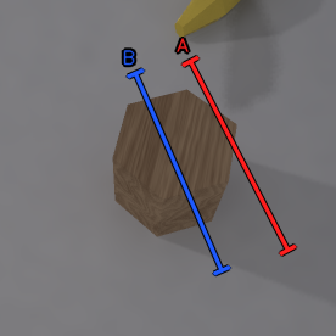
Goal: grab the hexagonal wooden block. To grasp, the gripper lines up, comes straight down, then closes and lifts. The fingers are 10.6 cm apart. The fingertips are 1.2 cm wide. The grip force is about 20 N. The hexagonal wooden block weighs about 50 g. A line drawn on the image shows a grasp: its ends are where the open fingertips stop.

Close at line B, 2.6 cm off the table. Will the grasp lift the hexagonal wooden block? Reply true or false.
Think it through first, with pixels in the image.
Open fingertips: (135, 73) and (221, 270)
Way in: clear.
The fingers overlap it by 1.7 cm from their tips.
Width at the pads: 4.7 cm
Once gripped, the pads press on it head-on.
Weight: about 50 g
Center of mass: (171, 165), 0.1 cm horizontally from the middle of where it's gripped
The pads can hold that.
Answer: true
